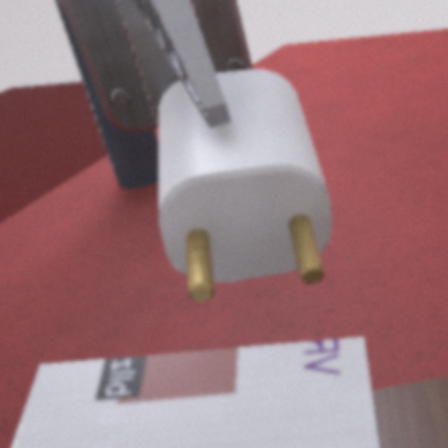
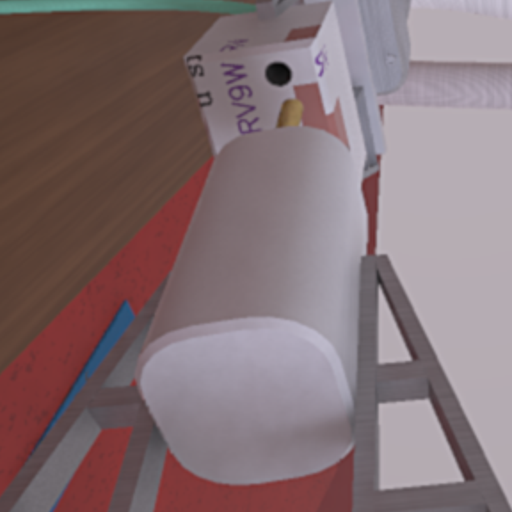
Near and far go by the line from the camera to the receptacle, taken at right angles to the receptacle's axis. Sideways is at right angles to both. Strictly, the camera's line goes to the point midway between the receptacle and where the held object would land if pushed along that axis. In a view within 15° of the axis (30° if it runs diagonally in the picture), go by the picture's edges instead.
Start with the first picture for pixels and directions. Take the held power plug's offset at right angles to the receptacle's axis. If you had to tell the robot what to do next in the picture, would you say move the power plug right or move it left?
I'd say move it right.
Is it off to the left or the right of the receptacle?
left
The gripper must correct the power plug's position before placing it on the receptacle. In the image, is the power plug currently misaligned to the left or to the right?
To the left
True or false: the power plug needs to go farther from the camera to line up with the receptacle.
True
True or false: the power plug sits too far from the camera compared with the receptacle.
False
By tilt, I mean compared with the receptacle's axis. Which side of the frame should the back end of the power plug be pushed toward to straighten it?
Right
